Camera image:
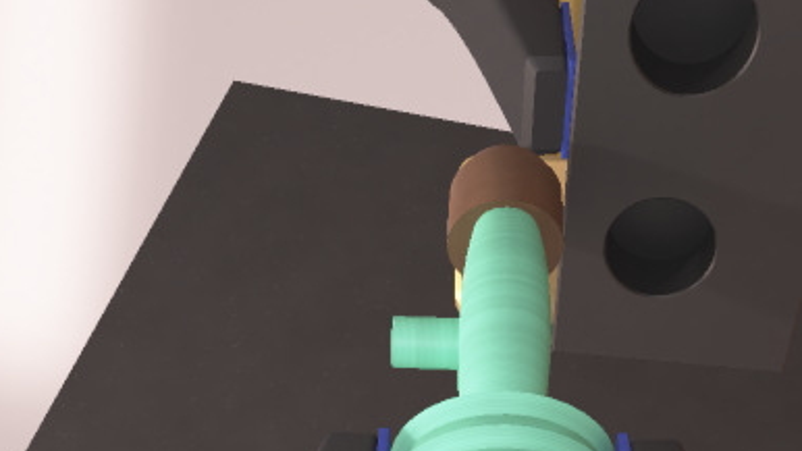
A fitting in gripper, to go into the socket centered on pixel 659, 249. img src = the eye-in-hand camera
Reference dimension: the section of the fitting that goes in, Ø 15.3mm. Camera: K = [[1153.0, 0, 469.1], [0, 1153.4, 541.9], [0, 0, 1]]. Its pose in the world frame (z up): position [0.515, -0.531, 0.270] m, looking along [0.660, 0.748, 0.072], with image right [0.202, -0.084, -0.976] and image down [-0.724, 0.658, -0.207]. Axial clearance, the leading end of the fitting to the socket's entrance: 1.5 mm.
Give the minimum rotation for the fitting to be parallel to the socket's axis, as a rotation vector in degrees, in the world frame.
[-1, 6, 10]
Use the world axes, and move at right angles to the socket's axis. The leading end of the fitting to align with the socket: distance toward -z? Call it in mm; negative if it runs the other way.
22.8
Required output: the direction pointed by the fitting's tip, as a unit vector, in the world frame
[0.97, -0.13, 0.19]
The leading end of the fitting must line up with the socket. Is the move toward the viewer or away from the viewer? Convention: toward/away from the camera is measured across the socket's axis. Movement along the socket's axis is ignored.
away
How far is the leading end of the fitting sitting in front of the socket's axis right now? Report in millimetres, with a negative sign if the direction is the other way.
9.3
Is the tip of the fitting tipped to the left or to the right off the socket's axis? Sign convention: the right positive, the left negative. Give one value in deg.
-6
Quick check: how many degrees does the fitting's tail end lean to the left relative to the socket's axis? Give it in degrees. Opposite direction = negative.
-6
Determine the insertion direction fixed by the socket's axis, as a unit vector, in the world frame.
[1.00, 0.05, 0.08]
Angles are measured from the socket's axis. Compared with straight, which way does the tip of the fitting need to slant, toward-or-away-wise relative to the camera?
Away from the camera
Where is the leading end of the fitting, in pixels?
(506, 181)
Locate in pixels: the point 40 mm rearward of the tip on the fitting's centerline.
(503, 403)
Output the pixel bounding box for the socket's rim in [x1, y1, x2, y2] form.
[605, 199, 715, 296]
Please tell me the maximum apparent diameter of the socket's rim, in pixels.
111 px
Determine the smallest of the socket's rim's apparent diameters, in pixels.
96 px
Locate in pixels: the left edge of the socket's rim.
(605, 245)
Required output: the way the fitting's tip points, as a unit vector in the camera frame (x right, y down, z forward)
[0.03, -0.83, 0.56]
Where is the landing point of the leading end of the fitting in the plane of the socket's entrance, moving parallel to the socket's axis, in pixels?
(507, 176)
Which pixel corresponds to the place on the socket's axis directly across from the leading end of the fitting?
(659, 255)
